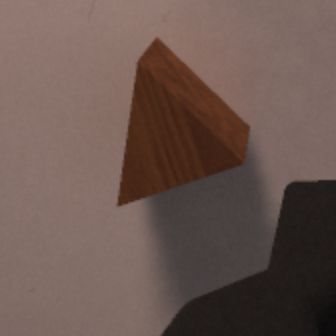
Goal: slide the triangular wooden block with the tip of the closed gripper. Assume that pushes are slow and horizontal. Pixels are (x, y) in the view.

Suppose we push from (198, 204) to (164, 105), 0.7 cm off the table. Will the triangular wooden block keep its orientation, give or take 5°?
No
